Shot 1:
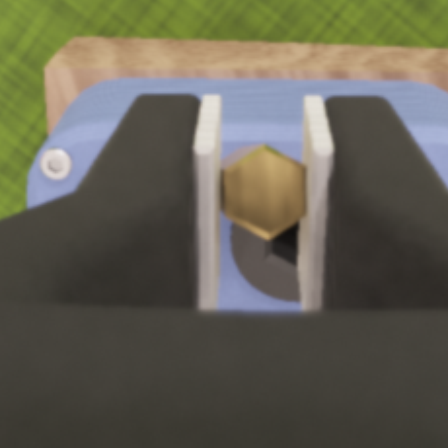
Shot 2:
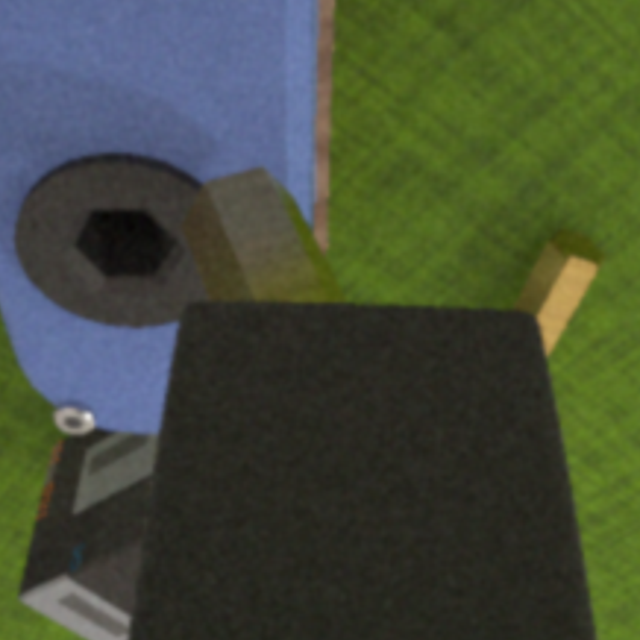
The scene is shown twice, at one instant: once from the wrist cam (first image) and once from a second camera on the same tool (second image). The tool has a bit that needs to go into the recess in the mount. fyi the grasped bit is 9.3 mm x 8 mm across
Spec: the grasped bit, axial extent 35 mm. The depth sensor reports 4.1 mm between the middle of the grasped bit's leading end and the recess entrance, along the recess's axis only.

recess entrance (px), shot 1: [300, 242]
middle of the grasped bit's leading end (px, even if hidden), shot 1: [241, 181]
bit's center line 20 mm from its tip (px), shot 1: [254, 186]
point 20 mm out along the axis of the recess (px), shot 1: [307, 315]
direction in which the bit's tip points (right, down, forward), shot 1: [-0.05, 0.07, 1.00]
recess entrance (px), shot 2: [122, 252]
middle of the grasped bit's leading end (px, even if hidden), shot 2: [235, 206]
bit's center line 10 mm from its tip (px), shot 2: [275, 294]
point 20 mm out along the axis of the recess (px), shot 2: [81, 428]
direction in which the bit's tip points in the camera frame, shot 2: [-0.36, -0.85, 0.39]
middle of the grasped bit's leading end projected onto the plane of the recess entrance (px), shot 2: [240, 175]
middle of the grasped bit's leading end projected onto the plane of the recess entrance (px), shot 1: [242, 170]

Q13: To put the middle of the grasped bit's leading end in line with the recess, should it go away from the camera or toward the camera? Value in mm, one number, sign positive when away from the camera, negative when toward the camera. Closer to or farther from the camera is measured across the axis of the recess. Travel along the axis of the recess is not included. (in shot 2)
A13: 10.9

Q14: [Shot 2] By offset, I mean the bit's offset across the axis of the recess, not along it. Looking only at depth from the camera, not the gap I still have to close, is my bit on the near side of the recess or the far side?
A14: It's on the near side.

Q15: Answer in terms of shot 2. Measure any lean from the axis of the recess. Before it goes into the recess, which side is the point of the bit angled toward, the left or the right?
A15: It's angled toward the left.

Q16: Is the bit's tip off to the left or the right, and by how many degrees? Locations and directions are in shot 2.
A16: The left, 22°

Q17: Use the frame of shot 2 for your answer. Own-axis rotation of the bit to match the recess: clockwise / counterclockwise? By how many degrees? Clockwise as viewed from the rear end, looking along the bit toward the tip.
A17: 2° clockwise

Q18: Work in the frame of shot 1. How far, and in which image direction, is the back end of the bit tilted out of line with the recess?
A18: 6° to the right

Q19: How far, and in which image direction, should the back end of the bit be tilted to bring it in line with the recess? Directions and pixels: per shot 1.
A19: 6° to the left
